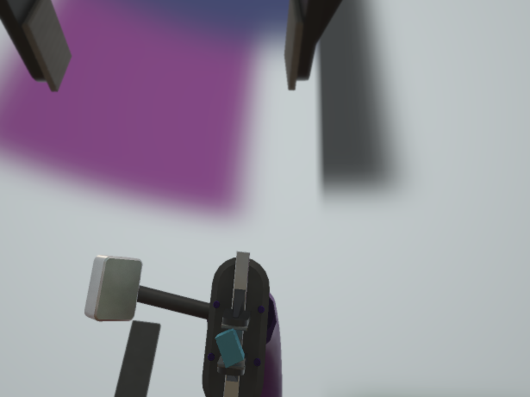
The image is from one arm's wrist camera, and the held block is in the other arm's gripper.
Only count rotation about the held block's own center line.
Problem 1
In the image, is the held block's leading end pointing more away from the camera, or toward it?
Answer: toward
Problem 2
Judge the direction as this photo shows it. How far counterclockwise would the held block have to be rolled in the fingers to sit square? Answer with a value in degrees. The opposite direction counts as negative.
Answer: -28
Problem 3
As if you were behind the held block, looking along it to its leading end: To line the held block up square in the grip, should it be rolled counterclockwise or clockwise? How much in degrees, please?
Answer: 28° counterclockwise
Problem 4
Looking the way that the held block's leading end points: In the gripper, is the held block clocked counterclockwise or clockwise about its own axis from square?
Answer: clockwise
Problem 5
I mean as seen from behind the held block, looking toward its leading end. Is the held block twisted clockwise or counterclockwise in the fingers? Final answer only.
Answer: clockwise
